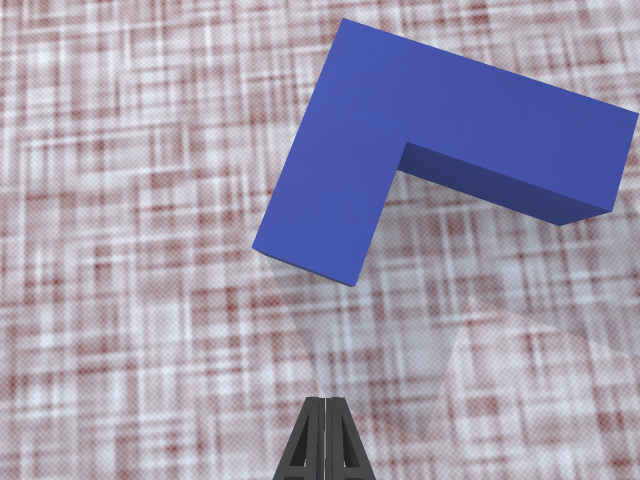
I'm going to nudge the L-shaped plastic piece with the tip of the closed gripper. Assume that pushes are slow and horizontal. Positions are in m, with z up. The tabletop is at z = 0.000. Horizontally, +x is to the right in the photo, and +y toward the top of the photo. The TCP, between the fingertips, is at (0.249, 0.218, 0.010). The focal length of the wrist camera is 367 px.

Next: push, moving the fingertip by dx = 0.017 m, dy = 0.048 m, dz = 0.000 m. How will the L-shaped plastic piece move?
It slides along with almost no turn.

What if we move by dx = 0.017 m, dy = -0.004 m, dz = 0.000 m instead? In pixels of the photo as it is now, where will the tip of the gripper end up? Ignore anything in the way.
(392, 429)
